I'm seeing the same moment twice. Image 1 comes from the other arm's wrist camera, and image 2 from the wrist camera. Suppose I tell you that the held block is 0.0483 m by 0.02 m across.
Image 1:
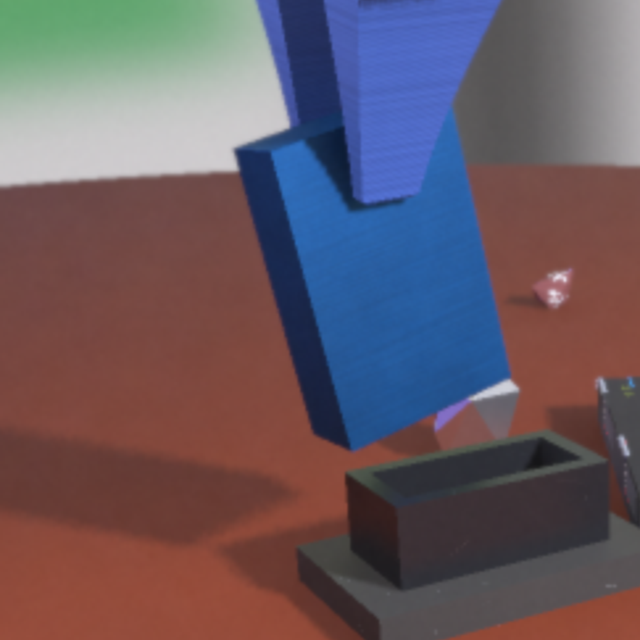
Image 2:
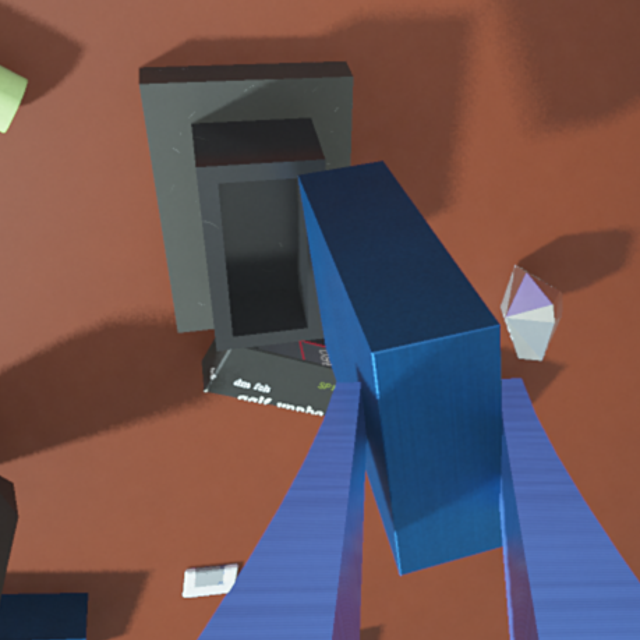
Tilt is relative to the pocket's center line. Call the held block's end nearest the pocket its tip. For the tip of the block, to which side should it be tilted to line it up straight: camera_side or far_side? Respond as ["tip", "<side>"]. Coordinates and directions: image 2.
["tip", "camera_side"]

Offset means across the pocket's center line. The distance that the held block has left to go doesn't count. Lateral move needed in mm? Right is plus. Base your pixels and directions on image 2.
-20.8 mm

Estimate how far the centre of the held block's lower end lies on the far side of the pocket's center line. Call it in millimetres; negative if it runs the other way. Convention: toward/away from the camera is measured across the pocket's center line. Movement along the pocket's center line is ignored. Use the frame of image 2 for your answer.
-3.3

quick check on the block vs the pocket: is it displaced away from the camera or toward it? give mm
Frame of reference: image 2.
toward the camera, 3.3 mm

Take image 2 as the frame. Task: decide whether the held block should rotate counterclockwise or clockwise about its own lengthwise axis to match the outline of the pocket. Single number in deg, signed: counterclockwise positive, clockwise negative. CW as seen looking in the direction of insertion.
-6
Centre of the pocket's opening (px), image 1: [477, 465]
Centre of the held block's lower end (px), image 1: [413, 406]
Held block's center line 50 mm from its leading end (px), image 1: [366, 219]
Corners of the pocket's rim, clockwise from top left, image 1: [369, 473], [541, 436], [584, 458], [405, 497]
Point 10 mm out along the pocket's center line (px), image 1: [475, 426]
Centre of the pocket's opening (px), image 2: [267, 262]
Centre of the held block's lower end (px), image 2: [352, 259]
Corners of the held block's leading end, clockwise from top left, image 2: [297, 174], [382, 160], [400, 333], [326, 349]
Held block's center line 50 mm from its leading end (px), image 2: [405, 373]
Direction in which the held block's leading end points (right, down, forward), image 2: [-0.27, -0.47, 0.84]
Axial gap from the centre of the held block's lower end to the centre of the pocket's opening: 11.6 mm
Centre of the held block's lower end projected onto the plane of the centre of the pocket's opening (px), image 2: [343, 232]
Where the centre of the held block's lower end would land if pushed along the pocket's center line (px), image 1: [415, 449]
